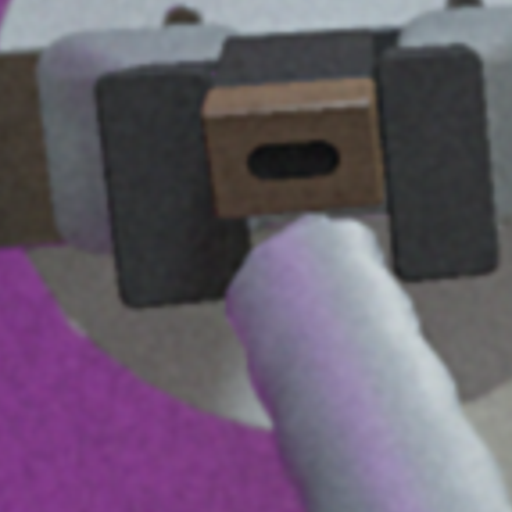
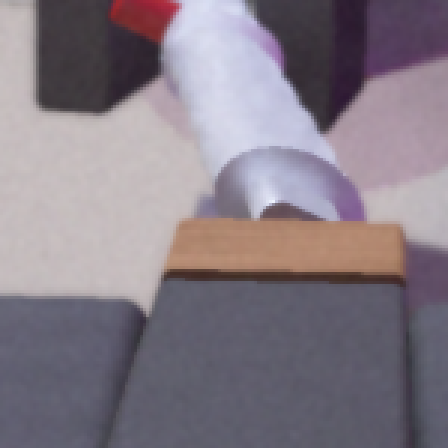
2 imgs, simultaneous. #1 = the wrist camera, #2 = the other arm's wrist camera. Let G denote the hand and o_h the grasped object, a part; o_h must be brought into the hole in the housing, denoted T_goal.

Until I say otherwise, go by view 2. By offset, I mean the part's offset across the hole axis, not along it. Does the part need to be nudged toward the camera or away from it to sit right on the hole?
Toward it
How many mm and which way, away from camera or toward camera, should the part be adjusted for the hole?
3 mm toward the camera.
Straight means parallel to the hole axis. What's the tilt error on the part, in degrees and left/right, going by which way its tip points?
12.3° right
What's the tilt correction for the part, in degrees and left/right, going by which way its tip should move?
12.3° left
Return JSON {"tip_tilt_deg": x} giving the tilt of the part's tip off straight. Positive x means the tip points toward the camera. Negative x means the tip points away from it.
{"tip_tilt_deg": 8.5}
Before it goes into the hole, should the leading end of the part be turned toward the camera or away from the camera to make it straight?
away
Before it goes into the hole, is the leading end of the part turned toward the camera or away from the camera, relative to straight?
toward
